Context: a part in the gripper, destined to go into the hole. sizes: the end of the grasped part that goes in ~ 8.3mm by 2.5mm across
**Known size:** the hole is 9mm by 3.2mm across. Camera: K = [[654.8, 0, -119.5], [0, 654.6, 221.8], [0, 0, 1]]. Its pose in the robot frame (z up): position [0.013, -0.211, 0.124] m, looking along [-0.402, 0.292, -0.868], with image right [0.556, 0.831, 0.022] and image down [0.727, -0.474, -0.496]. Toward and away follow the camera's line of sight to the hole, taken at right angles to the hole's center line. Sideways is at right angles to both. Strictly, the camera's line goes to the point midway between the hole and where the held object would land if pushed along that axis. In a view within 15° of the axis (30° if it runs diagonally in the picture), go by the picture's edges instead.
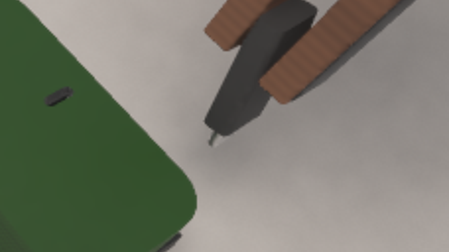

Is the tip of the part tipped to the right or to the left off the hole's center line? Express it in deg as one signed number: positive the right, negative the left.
11
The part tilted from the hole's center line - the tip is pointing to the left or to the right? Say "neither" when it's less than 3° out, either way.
Right
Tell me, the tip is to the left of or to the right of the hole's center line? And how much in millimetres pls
Right, 37.6 mm
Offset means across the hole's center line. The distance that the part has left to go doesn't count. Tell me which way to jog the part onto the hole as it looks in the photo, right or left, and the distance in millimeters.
Left, 37.6 millimeters
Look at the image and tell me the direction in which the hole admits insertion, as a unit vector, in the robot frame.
[-0.08, 0.00, -1.00]
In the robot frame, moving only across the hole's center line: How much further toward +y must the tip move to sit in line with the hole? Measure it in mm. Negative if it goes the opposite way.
-25.2
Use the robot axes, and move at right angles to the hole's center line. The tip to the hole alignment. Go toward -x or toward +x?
-x
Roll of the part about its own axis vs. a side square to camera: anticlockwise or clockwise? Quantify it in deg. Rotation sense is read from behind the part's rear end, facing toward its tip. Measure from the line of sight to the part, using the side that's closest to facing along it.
Clockwise, 21°
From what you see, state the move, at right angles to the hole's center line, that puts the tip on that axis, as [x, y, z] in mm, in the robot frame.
[-31.1, -25.2, 2.6]
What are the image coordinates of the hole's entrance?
(58, 96)
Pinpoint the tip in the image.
(220, 138)
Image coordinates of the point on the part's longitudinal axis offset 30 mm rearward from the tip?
(274, 40)
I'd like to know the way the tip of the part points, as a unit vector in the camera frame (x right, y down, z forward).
[0.06, 0.57, 0.82]
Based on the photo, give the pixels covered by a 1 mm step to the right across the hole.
4.0
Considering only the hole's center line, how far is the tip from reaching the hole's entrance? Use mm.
2.0 mm
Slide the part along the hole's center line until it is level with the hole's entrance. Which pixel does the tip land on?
(216, 142)
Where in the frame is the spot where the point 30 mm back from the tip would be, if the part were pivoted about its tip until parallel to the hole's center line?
(299, 57)
